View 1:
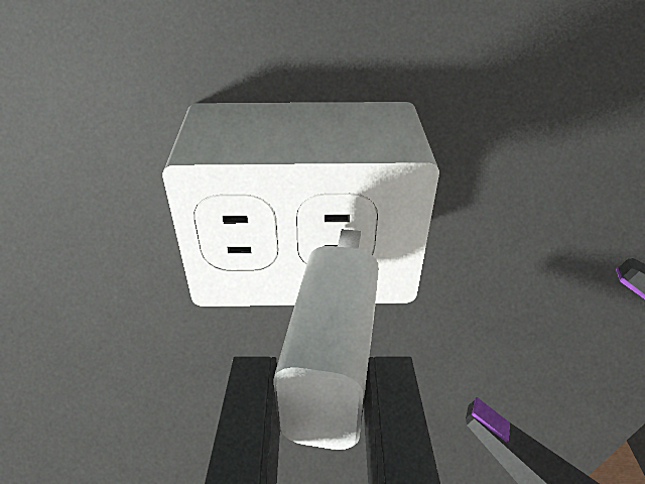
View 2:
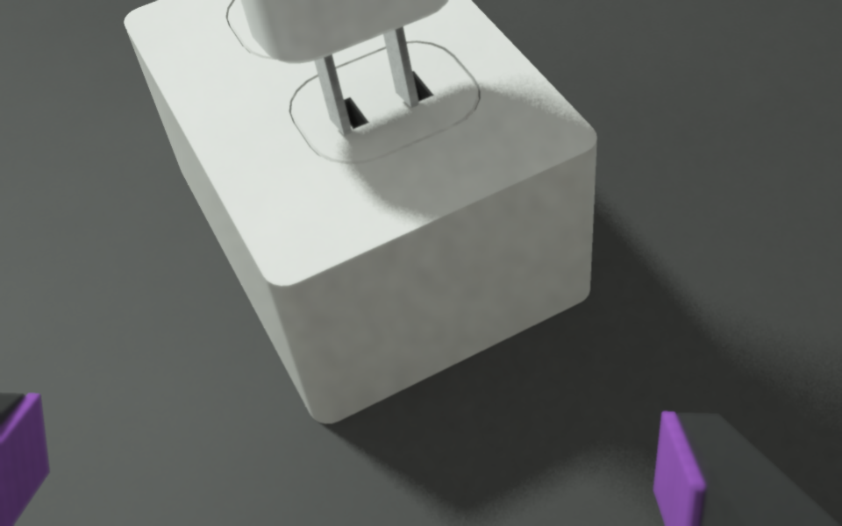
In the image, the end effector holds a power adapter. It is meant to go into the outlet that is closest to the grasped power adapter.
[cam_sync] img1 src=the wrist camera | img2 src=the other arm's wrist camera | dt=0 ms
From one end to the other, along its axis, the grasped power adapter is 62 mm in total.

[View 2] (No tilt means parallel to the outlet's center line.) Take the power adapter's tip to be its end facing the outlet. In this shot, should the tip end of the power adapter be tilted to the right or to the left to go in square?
It should be tilted to the left.

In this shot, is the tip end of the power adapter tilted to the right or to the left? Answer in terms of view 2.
It's tilted to the right.

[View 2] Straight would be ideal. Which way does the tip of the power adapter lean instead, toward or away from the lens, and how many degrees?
Toward the lens, 11°

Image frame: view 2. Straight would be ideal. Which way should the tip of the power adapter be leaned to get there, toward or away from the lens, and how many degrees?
Away from the lens, 11°

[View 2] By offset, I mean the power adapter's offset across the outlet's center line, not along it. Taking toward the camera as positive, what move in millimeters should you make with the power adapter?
-5.5 mm

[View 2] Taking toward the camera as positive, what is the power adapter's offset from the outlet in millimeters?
5.5 mm

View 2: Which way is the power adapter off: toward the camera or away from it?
Toward the camera, 5.5 mm.

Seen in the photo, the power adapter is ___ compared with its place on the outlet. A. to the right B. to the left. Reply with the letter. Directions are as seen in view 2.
B

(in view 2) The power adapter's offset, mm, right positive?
-2.0 mm

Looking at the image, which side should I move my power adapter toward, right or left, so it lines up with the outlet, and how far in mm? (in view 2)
Right, 2.0 mm
